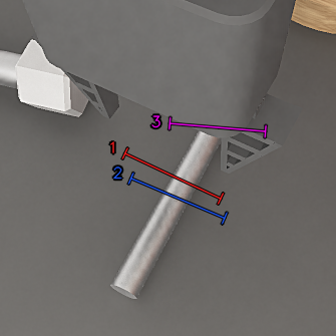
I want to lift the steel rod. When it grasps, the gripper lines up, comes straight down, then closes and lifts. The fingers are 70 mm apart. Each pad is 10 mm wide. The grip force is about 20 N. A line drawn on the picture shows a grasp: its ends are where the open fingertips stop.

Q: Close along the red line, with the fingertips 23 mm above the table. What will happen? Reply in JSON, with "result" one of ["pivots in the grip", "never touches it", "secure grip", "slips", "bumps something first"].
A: {"result": "never touches it"}
